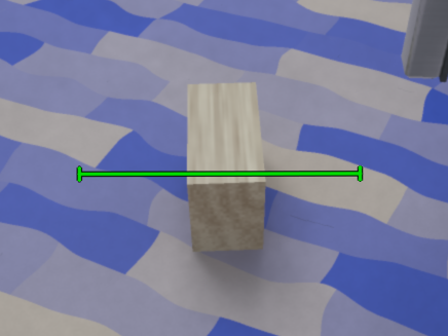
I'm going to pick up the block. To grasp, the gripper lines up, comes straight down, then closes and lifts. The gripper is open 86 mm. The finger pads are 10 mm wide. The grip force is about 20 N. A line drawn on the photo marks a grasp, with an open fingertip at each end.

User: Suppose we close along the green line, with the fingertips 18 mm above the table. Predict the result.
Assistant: It's held firmly, and lifts cleanly.
